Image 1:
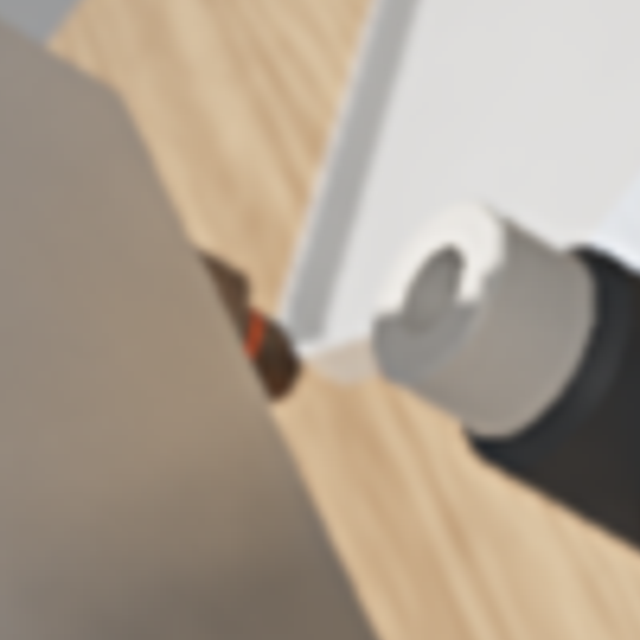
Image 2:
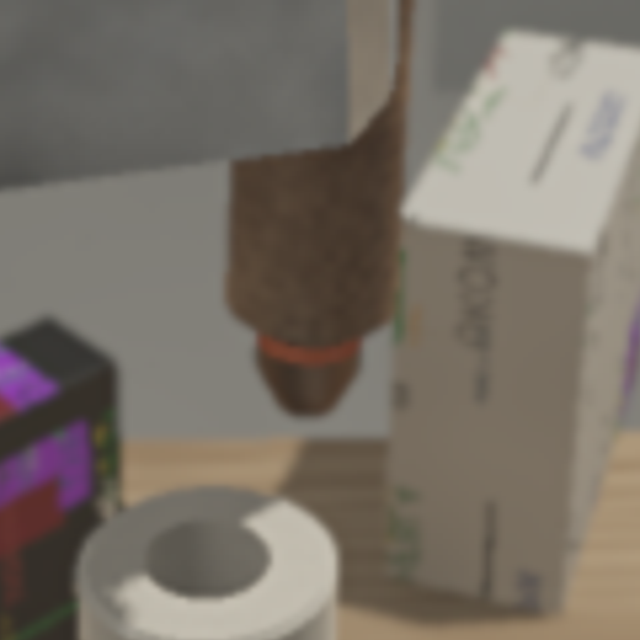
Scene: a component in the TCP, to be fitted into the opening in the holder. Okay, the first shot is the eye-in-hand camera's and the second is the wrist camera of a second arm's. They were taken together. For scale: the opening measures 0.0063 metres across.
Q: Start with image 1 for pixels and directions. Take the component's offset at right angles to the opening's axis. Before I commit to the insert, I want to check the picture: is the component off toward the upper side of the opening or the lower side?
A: It's off toward the lower side in the picture.
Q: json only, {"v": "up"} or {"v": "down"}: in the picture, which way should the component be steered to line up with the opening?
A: {"v": "up"}
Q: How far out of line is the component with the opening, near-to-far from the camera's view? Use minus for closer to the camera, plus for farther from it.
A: +9 mm
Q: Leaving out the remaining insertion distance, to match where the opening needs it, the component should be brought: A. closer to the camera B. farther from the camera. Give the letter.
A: A
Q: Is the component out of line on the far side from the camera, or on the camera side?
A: On the far side from the camera, 9 mm.
